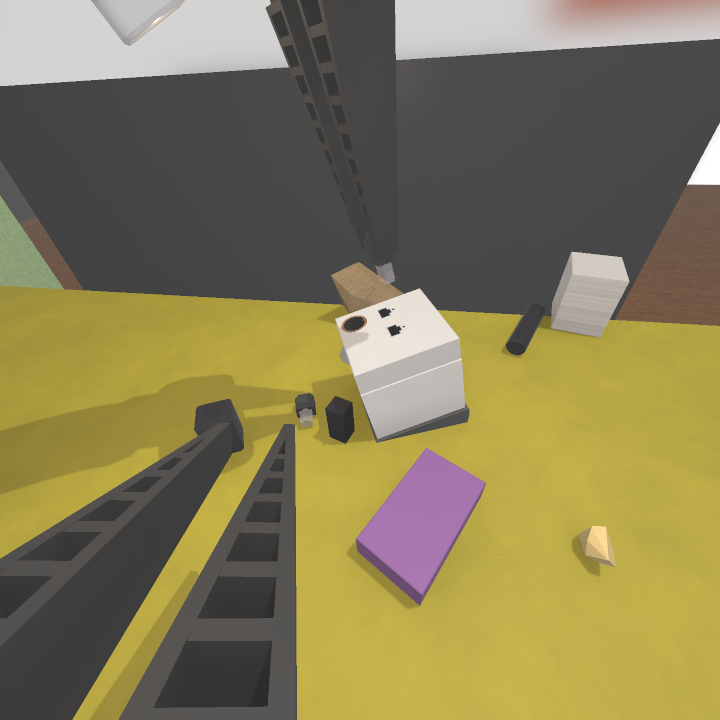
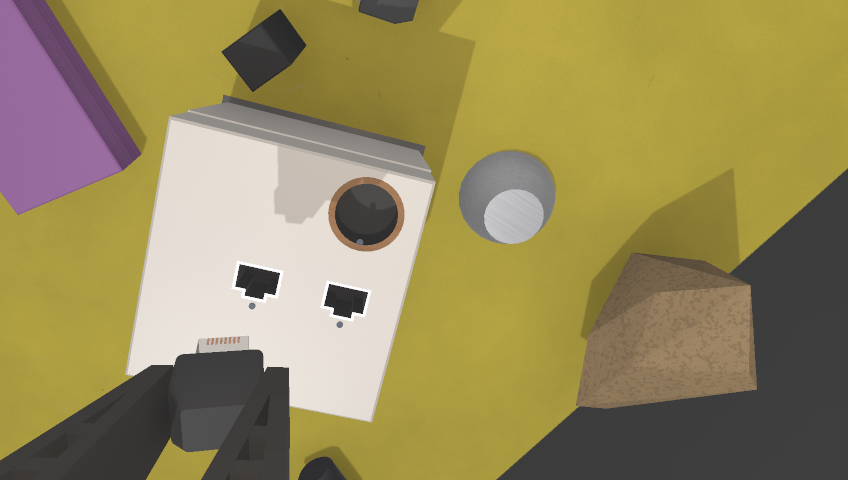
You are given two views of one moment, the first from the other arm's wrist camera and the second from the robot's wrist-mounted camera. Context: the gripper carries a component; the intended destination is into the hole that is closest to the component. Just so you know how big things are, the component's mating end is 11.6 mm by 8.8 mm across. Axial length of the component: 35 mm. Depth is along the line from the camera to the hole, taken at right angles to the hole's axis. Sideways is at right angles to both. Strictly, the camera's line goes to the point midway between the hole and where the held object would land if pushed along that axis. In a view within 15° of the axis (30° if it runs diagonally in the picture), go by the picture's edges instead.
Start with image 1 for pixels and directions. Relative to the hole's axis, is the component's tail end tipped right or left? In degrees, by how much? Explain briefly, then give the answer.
Leading end at (387, 281)
10 mm back along its center line: (383, 268)
If it were straight, that would be at (384, 268)
The difference has a component of 0.4 px left
At about 1.44 px/mm, that's 0.4 / 1.44 = 0.3 mm
Its tail end leans asin(0.3 / 10) = 2° that way, so its leading end points right
Final answer: left, 2 degrees
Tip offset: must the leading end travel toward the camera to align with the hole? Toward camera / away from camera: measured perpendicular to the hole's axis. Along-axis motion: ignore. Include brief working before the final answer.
Image 1: leading end at (387, 281), hole at (393, 330)
Image 2: leading end at (224, 349), hole at (257, 279)
Let g be the gap along the axis, d the offset away from image 1's camera, and s the offset to the right in image 1
s ≈ 3.7 mm
In image 1 it looks 35.4 mm out along the axis: 0.79 g + 0.62 d - 0.01 s = 35.4
In image 2 it looks 1.1 mm across the axis (right is positive): 1.0 d + 0.1 s = 1.1
Solving: g = 44.3 mm, d = 0.7 mm
Final answer: yes
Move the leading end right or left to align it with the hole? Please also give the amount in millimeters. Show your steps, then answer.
Leading end at (387, 281), hole at (393, 330)
Gap along the axis ≈ 44.5 mm
Pushed straight in, it lands at (398, 328)
Its miss has a component of 4.6 px right
Scale that way ≈ 1.25 px/mm
Offset = 4.6 / 1.25 = 3.7 mm
Final answer: left, 3.7 mm
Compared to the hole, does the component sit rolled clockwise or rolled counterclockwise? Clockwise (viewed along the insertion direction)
counterclockwise
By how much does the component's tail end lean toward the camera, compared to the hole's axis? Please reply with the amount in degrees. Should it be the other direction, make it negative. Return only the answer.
-9
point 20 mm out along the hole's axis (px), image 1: (388, 310)
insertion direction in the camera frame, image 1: [0.25, 0.71, 0.66]
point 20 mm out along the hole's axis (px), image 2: (245, 301)
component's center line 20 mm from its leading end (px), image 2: (220, 389)
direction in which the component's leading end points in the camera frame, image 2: [-0.24, -0.28, 0.93]
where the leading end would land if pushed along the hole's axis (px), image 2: (255, 291)
